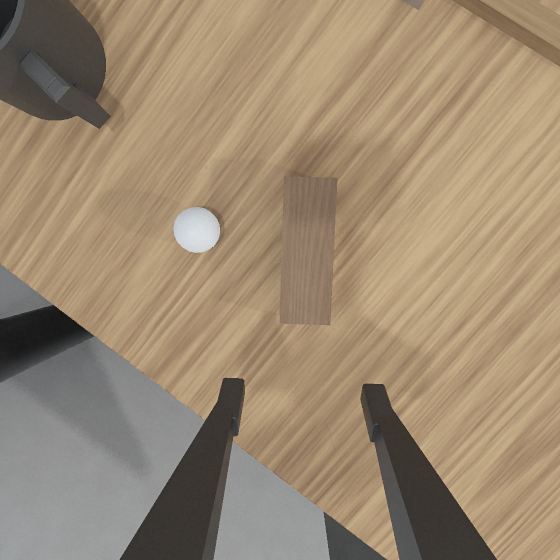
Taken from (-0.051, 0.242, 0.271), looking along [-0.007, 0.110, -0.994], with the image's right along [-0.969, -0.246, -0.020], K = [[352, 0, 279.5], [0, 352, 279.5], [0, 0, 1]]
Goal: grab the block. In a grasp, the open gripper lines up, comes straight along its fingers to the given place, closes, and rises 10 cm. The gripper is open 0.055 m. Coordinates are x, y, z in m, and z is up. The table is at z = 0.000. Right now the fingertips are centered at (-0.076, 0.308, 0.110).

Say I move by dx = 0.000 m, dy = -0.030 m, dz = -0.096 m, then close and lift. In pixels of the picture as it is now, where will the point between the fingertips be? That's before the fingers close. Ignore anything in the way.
(307, 296)

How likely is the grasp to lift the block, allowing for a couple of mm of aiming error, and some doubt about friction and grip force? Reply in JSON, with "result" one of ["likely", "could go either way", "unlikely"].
{"result": "likely"}

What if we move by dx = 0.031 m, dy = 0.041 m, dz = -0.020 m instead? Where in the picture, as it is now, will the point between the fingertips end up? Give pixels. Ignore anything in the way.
(226, 429)

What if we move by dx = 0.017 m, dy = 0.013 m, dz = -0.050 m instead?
(267, 367)

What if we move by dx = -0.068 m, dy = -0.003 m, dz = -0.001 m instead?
(443, 416)

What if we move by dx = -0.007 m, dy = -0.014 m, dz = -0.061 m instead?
(314, 331)

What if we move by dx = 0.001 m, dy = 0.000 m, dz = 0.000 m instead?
(300, 388)

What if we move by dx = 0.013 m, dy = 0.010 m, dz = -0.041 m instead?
(274, 370)

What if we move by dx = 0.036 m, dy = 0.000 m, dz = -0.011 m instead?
(232, 362)

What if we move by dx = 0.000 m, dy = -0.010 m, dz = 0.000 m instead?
(308, 369)
